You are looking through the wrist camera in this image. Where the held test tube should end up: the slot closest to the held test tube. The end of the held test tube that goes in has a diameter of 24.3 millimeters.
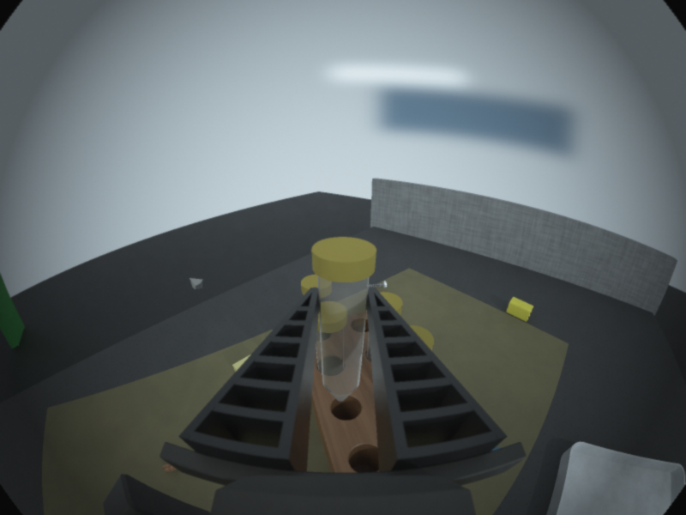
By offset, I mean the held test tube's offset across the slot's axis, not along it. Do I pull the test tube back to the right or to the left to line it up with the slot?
right
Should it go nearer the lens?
No
